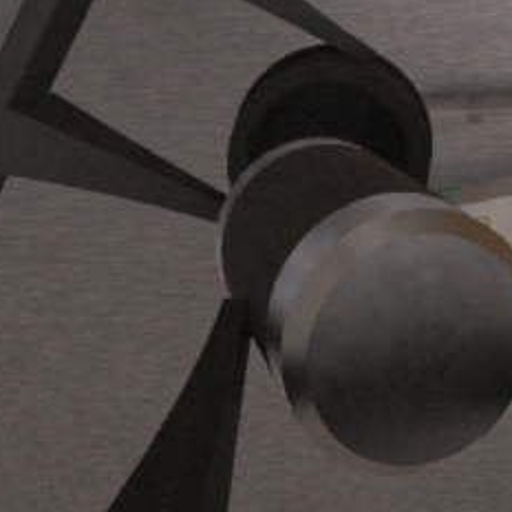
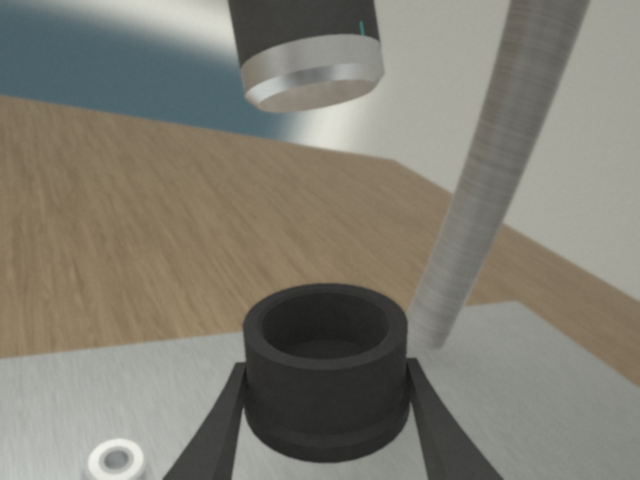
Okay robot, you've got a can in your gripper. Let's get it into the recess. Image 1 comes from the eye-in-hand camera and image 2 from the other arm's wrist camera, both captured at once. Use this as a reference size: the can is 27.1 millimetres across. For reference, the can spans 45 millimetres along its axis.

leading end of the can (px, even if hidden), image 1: (311, 232)
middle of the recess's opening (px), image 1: (328, 163)
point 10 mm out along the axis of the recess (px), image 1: (325, 175)
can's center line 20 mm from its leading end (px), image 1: (351, 274)
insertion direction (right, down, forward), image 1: [-0.01, -0.11, 0.99]
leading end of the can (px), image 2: (316, 97)
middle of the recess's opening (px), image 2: (325, 319)
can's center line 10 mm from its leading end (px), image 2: (307, 44)
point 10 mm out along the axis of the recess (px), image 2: (324, 280)
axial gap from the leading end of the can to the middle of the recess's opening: 49.1 mm
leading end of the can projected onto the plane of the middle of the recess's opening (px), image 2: (322, 319)
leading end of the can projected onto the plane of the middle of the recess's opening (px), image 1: (329, 160)
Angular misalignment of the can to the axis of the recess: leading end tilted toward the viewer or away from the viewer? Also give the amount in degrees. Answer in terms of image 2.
toward, 15°
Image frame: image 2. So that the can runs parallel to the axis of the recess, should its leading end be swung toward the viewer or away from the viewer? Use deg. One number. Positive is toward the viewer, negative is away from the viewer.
-15
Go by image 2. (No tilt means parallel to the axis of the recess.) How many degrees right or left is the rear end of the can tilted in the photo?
8° left.
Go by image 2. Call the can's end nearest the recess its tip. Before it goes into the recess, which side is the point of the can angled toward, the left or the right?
It's angled toward the right.
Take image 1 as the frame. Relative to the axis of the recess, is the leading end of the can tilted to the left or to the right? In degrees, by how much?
left, 18°
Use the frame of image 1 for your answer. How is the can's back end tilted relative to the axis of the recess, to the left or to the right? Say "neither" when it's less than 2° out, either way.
right
